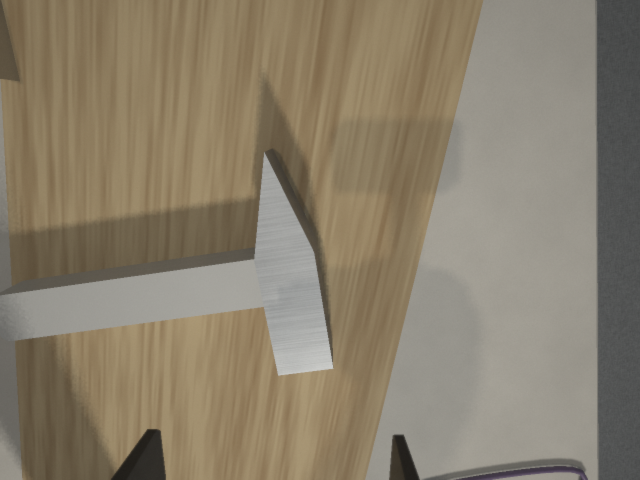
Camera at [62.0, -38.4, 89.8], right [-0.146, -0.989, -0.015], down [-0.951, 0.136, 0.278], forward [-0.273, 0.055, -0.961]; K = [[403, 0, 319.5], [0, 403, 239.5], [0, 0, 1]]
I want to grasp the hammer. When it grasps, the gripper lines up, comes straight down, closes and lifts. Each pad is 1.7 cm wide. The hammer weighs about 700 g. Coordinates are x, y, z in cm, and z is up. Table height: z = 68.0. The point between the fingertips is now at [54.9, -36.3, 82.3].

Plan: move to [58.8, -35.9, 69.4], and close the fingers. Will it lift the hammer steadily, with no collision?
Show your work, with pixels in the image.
Open fingertips: [235, 194] and [336, 196]
Their height above the table: 1.4 cm
Way in: clear.
The fingers overlap it by 1.6 cm from their tips.
Width at the pads: 1.8 cm
Once gripped, the pads press on it about 15° from head-on.
Weight: about 700 g
Center of mass: [280, 281], 4.6 cm horizontally from the middle of where it's gripped
That's more twist than the pads can resist.
Answer: No

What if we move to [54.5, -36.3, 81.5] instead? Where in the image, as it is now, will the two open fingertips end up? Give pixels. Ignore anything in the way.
[179, 442] and [387, 447]

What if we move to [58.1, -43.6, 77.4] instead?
[425, 224] and [591, 227]
